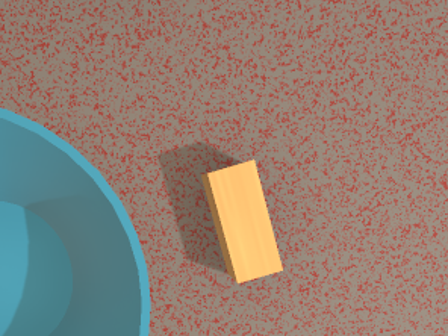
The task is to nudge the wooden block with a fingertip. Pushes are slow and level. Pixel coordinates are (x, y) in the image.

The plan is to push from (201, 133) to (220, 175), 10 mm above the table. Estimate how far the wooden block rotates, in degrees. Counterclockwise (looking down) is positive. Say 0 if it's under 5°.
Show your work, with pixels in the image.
In the image, it goes mostly down.
The center of mass is at (240, 220).
The push's line passes through the center of mass.
Pushing down, through the center of mass, slides it with almost no turn.
Answer: 0
